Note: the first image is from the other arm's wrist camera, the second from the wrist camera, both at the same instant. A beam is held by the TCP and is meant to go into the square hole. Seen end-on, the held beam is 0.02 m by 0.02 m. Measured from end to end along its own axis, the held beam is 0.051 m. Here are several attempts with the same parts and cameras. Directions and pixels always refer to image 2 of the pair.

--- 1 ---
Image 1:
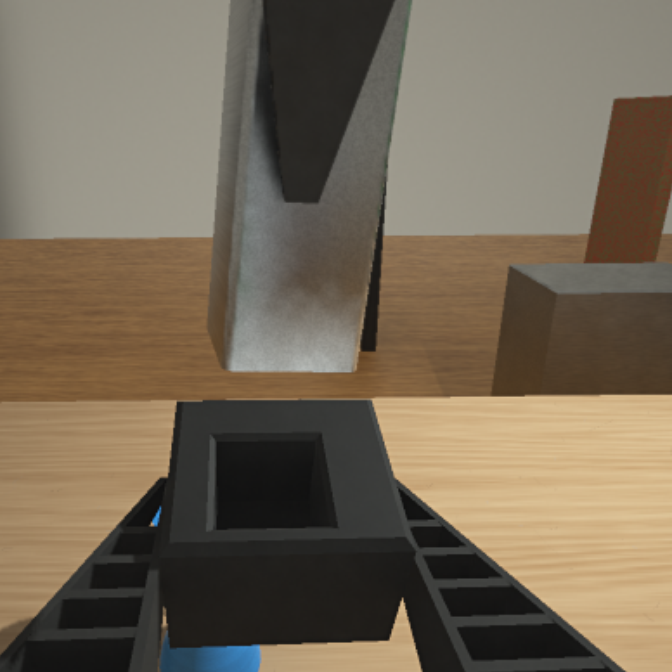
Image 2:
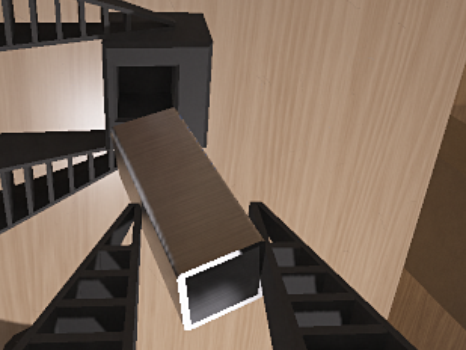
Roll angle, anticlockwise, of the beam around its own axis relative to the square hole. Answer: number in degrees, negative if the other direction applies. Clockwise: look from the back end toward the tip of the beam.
8

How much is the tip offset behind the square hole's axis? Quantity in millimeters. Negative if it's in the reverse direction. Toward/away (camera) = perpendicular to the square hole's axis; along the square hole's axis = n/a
0.0

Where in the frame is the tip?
(147, 143)

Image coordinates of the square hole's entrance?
(146, 93)

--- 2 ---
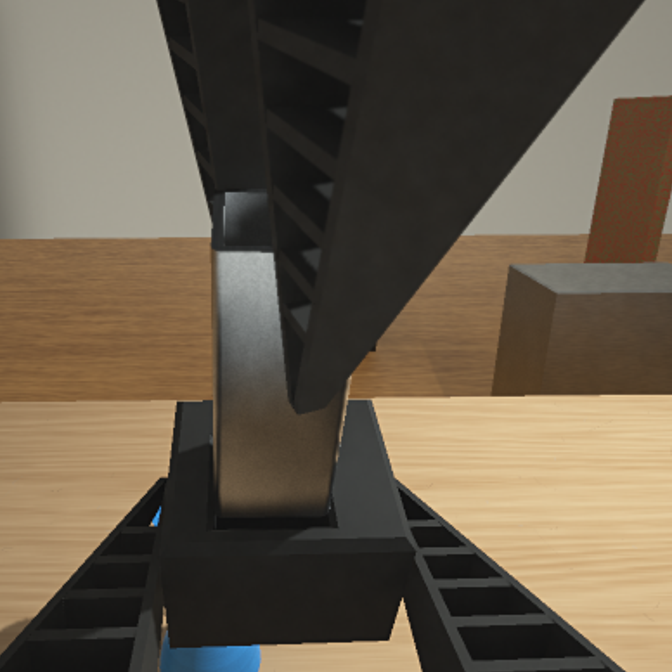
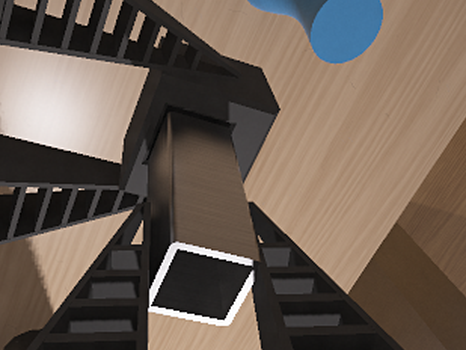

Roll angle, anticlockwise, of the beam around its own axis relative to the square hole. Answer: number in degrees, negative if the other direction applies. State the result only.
0

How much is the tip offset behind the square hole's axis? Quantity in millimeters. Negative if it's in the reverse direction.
0.0

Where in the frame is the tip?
(188, 146)

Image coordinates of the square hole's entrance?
(188, 143)
